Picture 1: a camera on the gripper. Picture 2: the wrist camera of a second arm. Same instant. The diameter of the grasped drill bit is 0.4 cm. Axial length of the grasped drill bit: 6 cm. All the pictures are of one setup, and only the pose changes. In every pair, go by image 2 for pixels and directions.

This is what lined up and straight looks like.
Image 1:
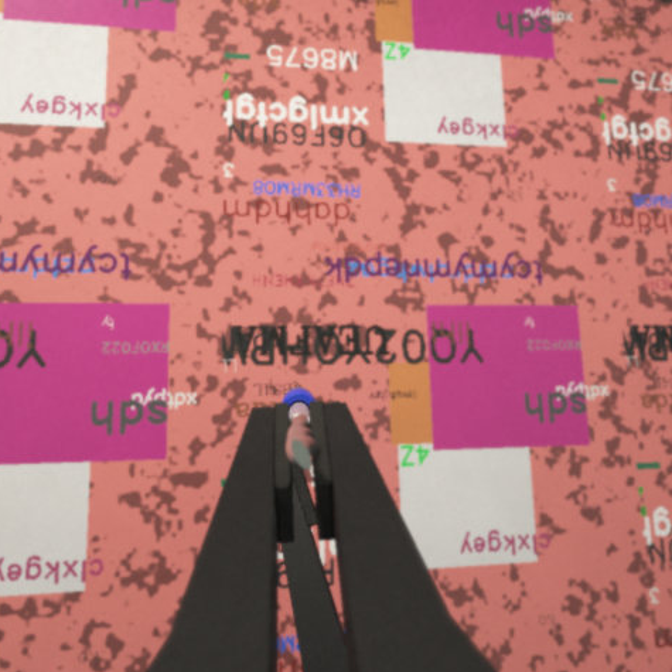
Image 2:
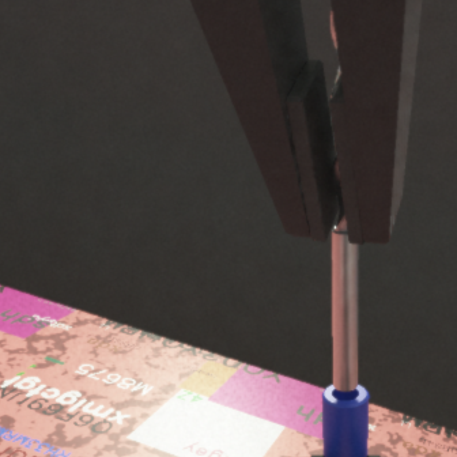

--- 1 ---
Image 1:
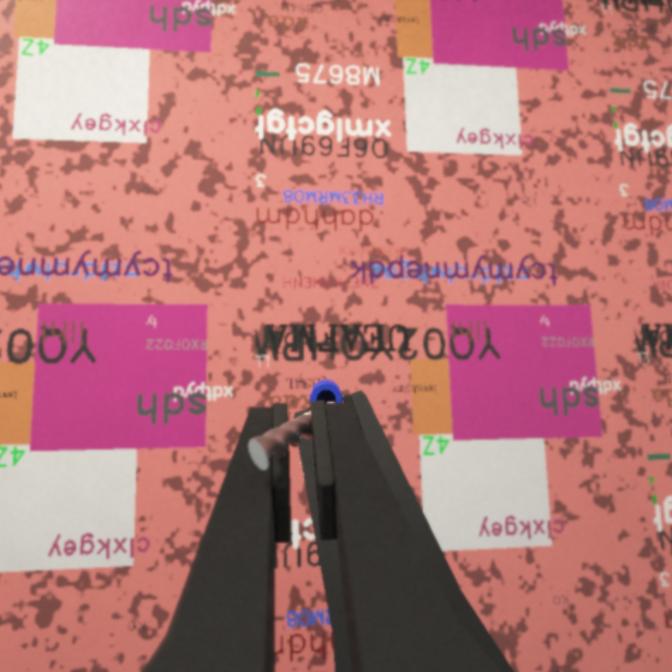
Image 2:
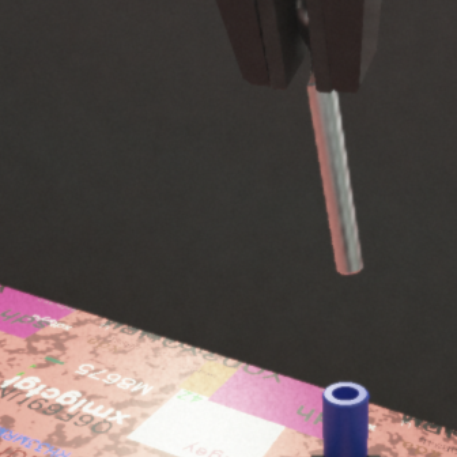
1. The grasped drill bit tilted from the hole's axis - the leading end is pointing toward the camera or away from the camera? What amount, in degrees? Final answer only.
Toward, 3 deg
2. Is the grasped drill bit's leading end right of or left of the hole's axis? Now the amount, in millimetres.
Right, 0.8 mm
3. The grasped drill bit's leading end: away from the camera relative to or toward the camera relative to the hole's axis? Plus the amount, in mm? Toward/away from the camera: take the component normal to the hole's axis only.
Toward, 1.2 mm

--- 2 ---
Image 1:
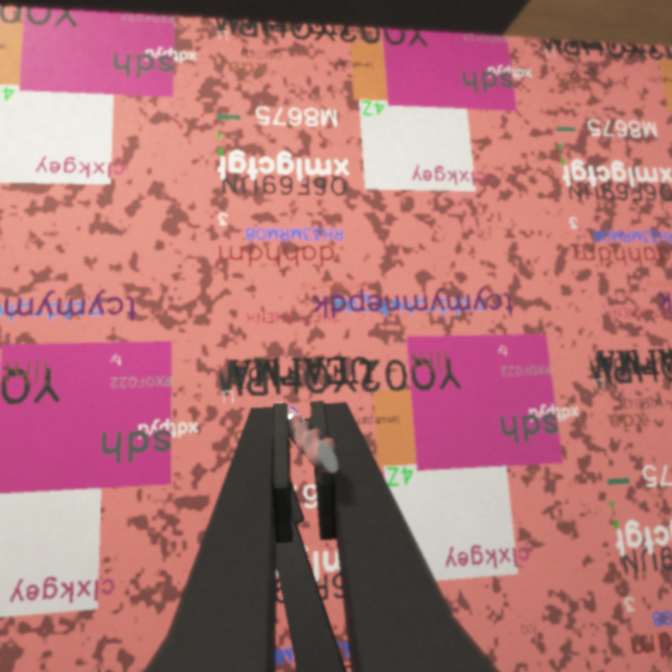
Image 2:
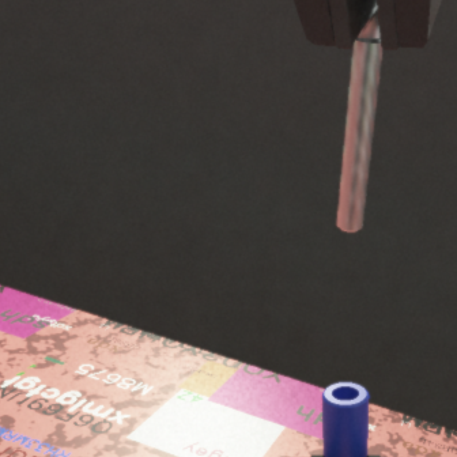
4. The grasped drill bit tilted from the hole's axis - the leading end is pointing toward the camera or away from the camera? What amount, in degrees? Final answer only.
Away, 7 deg
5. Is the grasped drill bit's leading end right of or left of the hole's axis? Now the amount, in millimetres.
Right, 0.6 mm
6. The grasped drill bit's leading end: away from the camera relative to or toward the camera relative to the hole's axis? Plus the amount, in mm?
Away, 2.8 mm

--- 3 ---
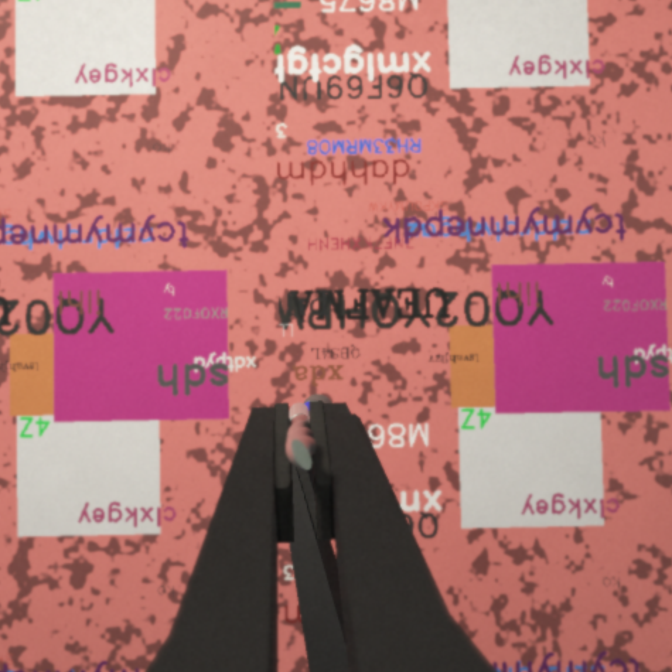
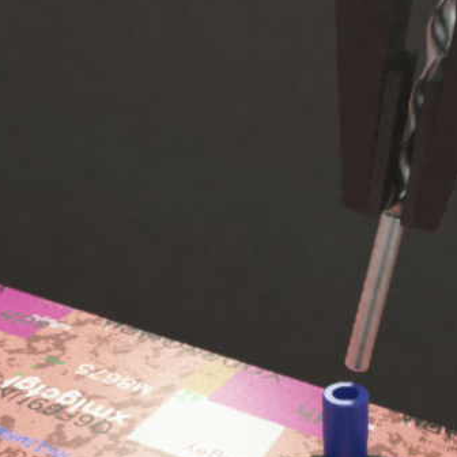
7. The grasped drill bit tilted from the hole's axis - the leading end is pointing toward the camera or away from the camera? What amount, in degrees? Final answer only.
Toward, 6 deg
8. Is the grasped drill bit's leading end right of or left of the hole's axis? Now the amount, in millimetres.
Right, 1.7 mm
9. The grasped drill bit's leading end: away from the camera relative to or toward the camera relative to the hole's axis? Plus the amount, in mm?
Away, 5.4 mm
